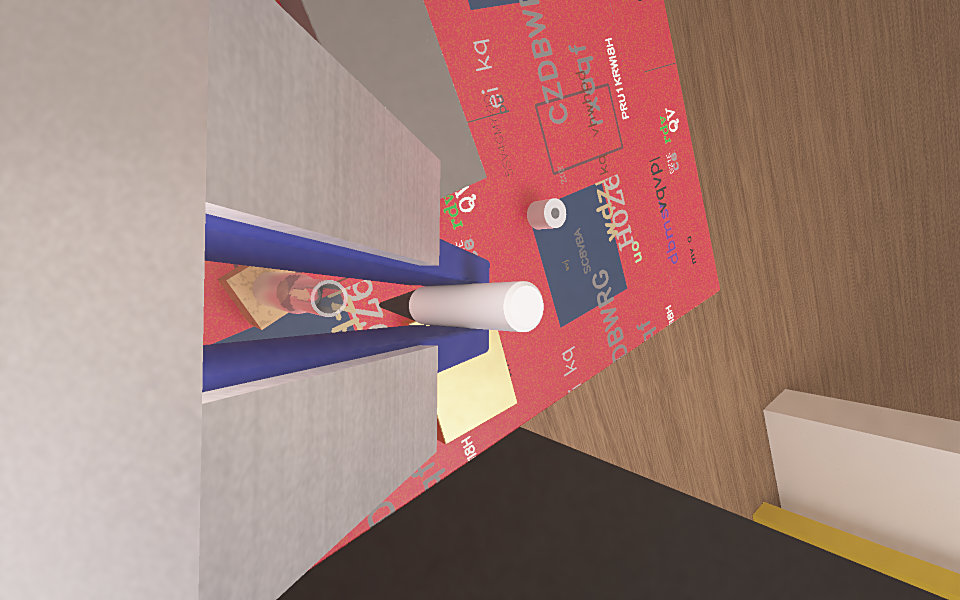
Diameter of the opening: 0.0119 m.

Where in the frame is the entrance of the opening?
(329, 298)
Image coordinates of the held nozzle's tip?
(382, 304)
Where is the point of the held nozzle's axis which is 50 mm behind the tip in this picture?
(461, 305)
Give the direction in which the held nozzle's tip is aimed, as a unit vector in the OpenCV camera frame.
[-0.56, 0.00, 0.83]
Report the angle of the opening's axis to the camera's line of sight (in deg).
18°
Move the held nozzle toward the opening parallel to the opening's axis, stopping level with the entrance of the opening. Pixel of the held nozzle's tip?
(338, 298)
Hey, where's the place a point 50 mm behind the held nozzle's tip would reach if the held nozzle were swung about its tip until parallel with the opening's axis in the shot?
(460, 316)
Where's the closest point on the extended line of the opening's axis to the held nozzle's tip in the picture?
(372, 305)
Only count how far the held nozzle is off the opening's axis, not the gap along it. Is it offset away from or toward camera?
Away
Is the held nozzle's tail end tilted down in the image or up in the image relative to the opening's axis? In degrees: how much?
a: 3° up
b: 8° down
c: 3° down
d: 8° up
a
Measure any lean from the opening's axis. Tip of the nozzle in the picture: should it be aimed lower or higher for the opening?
higher
